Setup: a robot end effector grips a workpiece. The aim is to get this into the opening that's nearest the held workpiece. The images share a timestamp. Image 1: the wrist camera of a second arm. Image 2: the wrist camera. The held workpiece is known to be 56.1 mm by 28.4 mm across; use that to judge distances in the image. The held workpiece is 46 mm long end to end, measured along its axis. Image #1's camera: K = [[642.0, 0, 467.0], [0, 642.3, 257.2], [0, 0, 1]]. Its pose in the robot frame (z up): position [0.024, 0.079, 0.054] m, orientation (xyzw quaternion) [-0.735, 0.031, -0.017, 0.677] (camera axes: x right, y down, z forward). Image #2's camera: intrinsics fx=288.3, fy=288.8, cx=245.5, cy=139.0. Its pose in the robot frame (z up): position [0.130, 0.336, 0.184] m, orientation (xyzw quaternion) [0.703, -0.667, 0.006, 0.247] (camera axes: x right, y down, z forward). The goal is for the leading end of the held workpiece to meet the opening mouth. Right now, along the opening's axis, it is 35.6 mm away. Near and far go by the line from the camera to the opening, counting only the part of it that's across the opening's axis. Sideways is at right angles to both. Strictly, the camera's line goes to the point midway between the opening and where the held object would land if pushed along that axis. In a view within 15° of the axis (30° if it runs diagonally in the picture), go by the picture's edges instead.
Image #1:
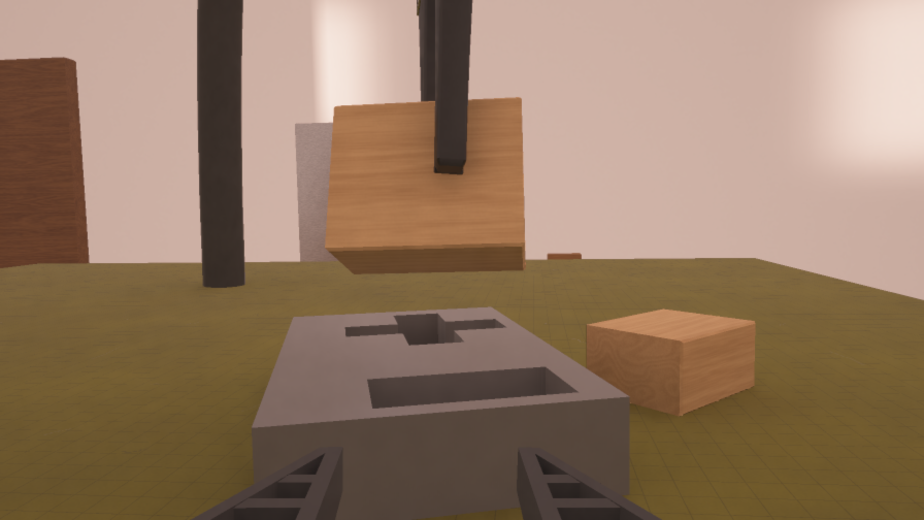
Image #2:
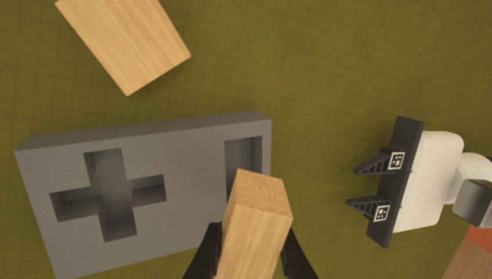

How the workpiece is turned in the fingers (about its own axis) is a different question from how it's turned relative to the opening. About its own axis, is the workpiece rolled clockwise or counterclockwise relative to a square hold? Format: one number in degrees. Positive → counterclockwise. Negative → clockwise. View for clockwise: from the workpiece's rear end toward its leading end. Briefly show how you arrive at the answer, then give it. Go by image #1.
Across its leading end, its midline runs from [341, 263] to [522, 259]
Square in the fingers, that would run from [338, 257] to [519, 265]
So it's rolled about 15° clockwise
Answer: -15
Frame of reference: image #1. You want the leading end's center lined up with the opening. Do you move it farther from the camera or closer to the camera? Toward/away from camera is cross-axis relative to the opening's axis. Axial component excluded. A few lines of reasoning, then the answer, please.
Image #1: leading end at [431, 261], opening at [468, 385]
Image #2: leading end at [248, 212], opening at [244, 173]
Let g be the gap along the axis, d the offset away from image #1's camera, and s the offset to the right in image #1
s ≈ -10.2 mm
In image #1 it looks 36.5 mm out along the axis: 0.96 g + 0.28 d + 0.01 s = 36.5
In image #2 it looks -13.1 mm across the axis (right is positive): -0.75 d + 0.66 s = -13.1
Solving: g = 35.7 mm, d = 8.5 mm
Answer: Closer
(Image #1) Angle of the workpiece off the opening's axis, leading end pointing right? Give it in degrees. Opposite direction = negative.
-2
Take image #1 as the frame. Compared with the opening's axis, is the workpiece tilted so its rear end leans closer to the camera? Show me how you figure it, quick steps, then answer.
If it were straight, the workpiece would be seen about 85° from end-on
It's seen about 105° from end-on
Its rear end leans 105 - 85 = 20° farther from the camera, so its leading end points closer to the camera
Answer: No
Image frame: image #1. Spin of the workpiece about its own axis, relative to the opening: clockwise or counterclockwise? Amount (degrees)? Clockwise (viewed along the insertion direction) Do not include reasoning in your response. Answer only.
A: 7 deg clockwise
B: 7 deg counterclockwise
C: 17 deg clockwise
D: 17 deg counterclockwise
C
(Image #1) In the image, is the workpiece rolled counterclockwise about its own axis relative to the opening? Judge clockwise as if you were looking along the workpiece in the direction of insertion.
No
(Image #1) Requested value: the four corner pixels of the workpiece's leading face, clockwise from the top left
[328, 251], [521, 246], [523, 270], [353, 274]
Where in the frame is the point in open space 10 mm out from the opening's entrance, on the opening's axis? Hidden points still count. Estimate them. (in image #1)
[467, 351]
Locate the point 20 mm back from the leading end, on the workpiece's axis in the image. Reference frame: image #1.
[432, 198]
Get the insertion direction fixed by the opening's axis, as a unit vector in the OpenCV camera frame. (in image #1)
[0.02, 1.00, 0.08]
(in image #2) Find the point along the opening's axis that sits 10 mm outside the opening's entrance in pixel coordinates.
[248, 179]
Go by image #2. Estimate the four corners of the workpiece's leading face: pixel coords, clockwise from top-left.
[238, 169], [280, 179], [256, 251], [217, 242]
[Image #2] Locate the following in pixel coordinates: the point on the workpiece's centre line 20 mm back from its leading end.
[248, 230]
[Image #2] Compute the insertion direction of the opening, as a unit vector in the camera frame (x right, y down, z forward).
[-0.34, -0.34, 0.88]
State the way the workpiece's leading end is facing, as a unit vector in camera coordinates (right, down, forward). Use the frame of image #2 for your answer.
[0.00, -0.28, 0.96]
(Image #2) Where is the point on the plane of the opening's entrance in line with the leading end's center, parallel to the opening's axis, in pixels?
[231, 185]
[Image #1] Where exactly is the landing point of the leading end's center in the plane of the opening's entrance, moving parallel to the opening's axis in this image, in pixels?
[433, 378]
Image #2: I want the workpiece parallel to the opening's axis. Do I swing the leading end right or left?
Left
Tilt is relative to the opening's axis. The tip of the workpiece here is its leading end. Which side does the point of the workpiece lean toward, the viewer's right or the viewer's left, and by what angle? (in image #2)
The viewer's right, 15°
